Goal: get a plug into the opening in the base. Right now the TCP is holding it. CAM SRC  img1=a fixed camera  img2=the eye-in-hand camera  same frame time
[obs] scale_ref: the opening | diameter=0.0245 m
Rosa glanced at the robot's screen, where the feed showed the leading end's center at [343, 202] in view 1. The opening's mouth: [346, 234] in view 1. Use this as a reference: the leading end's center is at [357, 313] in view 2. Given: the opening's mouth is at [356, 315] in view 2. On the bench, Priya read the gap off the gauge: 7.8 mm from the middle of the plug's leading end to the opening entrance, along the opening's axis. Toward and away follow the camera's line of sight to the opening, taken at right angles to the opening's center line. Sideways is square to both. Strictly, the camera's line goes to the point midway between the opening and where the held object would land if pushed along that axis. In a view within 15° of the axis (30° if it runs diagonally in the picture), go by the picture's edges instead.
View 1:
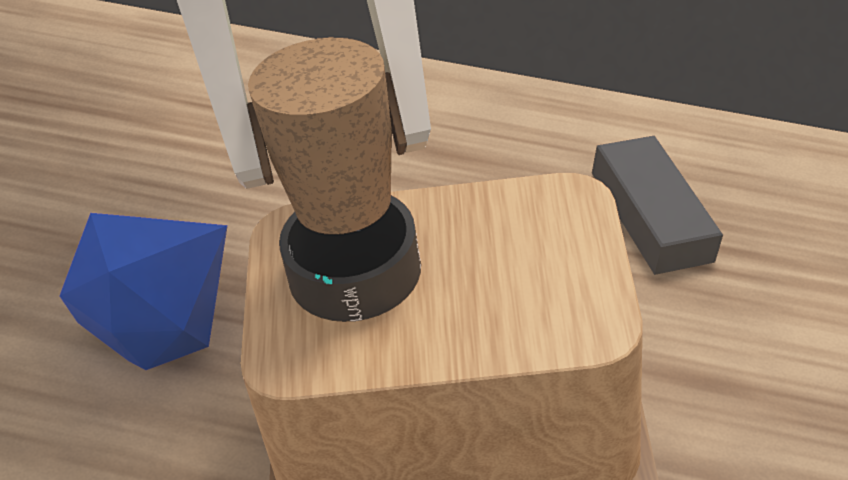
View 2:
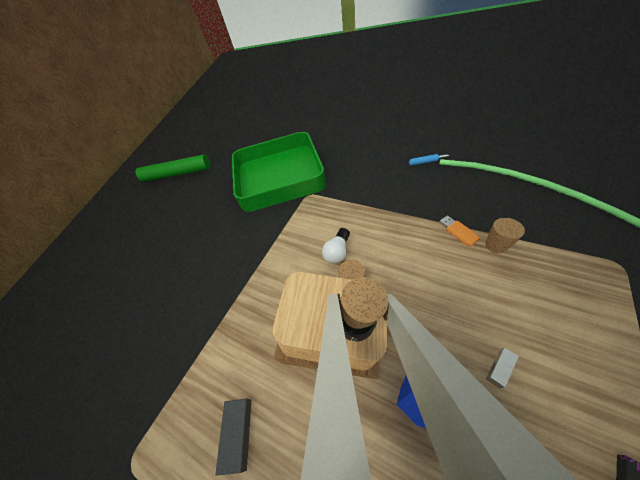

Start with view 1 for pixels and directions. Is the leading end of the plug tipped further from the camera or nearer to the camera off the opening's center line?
nearer
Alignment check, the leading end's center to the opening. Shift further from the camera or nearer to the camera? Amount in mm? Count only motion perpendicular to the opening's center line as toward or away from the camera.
0.9 mm nearer
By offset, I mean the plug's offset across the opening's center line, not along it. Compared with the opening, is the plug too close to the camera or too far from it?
Too far
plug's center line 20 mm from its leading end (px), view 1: [325, 121]
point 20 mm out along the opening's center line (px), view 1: [331, 160]
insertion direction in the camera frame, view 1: [0.11, 0.71, 0.70]
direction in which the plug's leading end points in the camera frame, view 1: [0.12, 0.76, 0.64]
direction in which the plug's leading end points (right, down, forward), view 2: [0.00, 0.52, 0.86]
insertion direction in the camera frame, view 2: [0.00, 0.58, 0.82]
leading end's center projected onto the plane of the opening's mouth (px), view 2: [355, 317]
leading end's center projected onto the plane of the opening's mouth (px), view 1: [348, 230]
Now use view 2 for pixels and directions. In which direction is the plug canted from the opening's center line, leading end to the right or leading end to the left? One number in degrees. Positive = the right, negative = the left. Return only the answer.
-2
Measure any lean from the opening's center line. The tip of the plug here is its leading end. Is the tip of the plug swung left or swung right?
It's swung left.
